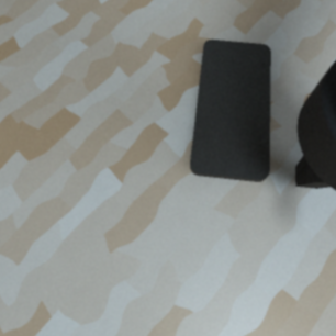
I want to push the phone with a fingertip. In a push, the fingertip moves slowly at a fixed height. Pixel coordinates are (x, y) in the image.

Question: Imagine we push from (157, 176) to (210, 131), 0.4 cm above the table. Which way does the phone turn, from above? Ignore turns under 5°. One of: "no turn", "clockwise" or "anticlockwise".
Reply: anticlockwise
